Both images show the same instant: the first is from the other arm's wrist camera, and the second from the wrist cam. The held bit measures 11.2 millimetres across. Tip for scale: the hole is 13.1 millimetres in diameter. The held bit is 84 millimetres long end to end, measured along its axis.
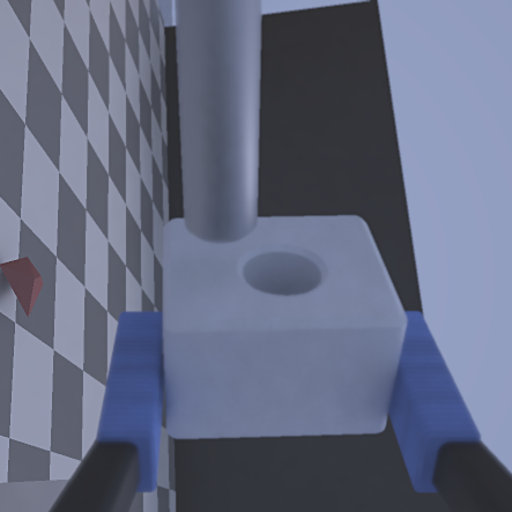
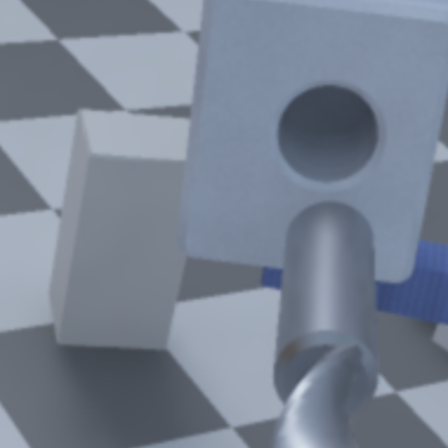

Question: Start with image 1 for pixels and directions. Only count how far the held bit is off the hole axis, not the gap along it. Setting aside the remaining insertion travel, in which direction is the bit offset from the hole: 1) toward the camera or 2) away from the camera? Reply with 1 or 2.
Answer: 1
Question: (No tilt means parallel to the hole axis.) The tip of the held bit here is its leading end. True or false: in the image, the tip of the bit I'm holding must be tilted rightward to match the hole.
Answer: False
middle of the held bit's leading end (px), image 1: [220, 228]
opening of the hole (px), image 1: [282, 268]
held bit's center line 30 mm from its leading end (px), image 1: [218, 32]
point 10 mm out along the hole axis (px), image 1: [286, 216]
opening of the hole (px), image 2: [327, 136]
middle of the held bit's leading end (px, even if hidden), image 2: [329, 239]
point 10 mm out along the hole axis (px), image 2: [328, 162]
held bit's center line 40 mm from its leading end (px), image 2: [325, 392]
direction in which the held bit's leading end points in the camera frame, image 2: [0.10, -0.49, 0.86]
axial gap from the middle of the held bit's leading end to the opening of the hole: 9 mm
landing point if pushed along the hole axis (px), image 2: [328, 213]
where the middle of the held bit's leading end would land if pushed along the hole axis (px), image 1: [219, 275]
